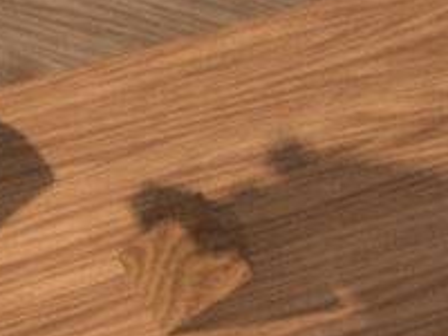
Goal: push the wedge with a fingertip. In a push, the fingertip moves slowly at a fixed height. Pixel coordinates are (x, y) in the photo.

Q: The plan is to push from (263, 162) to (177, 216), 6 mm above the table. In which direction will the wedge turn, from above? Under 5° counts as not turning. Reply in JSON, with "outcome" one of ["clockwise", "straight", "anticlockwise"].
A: {"outcome": "anticlockwise"}
